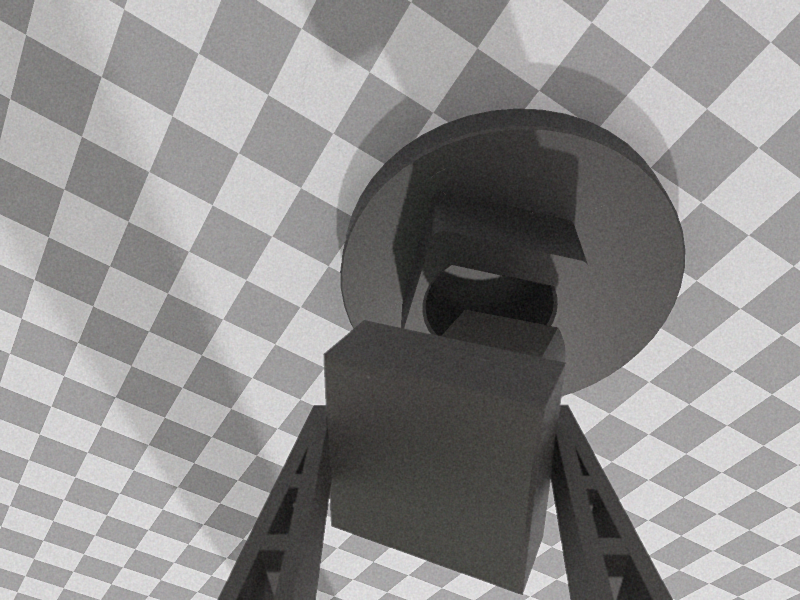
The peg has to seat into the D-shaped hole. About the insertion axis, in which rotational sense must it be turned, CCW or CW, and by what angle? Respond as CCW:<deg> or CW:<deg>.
CW:15.7
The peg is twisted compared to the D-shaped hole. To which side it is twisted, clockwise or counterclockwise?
Counterclockwise
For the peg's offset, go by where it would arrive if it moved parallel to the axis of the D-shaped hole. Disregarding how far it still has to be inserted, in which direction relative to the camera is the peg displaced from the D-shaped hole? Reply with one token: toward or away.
away
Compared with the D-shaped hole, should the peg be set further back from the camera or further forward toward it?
Further forward
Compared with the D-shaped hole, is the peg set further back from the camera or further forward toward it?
Further back
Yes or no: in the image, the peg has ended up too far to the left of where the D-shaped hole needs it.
No
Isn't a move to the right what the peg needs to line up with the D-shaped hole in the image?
No
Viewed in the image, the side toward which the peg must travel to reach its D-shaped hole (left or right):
Left
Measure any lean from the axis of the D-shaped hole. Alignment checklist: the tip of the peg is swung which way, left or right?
right
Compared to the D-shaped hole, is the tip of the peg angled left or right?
Right.
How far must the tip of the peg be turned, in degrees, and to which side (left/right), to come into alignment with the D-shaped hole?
19.6 degrees, left
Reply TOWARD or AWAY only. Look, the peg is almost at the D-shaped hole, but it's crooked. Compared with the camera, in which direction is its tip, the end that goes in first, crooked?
AWAY
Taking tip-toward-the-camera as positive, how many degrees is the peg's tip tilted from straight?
-17.4 degrees
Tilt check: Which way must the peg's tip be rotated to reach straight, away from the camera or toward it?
The tip must be rotated 17.4° toward the camera.
